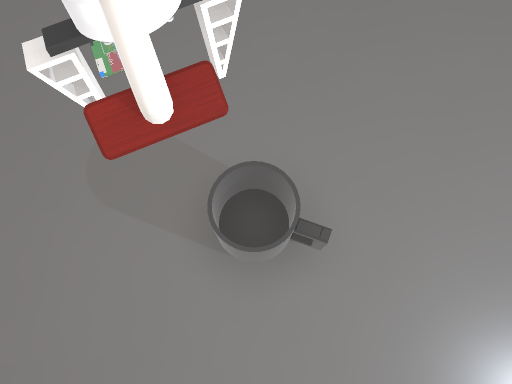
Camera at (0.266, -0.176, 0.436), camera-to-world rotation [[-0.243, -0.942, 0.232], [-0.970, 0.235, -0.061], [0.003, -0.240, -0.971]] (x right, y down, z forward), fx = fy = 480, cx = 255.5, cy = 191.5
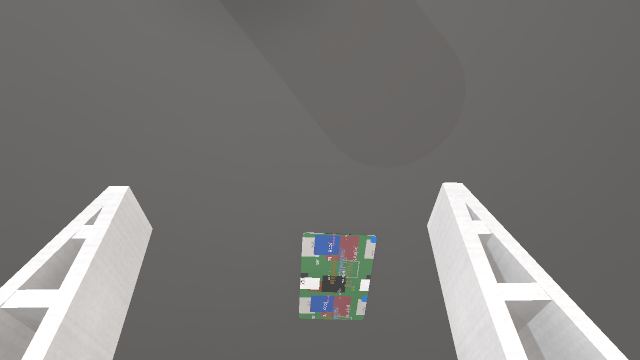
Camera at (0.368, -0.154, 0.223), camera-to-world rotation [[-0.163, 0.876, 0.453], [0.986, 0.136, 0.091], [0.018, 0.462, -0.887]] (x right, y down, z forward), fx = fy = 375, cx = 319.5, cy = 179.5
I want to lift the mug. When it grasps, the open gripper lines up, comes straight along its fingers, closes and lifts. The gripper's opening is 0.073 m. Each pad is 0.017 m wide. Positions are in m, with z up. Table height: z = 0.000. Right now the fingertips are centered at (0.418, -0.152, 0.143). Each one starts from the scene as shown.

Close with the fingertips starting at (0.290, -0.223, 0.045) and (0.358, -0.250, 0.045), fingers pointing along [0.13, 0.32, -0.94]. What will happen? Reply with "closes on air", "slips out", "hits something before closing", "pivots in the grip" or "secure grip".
secure grip

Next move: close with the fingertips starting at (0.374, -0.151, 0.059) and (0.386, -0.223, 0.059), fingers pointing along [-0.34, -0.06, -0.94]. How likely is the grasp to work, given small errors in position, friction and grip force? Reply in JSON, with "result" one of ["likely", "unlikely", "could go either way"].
{"result": "unlikely"}

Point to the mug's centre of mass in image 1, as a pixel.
(260, 219)

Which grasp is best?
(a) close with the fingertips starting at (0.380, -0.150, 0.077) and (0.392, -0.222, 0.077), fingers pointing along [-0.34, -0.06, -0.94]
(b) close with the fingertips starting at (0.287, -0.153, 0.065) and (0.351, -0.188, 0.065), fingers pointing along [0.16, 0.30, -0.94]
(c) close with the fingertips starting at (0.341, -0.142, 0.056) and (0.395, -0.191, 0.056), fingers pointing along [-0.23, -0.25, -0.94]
(b)

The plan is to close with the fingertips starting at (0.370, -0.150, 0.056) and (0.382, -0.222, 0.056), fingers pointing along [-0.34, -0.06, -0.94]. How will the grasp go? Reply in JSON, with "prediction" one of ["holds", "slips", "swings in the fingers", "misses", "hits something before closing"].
{"prediction": "slips"}

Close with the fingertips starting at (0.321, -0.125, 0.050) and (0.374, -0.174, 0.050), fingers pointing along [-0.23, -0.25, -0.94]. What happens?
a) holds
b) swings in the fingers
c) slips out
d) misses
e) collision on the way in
e

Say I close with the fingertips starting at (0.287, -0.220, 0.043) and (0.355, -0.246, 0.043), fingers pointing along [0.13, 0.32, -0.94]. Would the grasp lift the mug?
Yes

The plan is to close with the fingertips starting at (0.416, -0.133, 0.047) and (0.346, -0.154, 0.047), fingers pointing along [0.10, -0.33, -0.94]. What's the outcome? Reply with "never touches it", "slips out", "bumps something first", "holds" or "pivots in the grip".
bumps something first

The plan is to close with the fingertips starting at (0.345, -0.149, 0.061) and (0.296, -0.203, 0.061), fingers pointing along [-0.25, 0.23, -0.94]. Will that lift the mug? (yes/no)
yes

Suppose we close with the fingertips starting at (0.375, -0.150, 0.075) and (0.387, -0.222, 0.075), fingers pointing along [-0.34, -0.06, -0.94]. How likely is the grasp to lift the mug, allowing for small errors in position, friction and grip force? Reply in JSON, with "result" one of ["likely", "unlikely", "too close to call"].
{"result": "unlikely"}
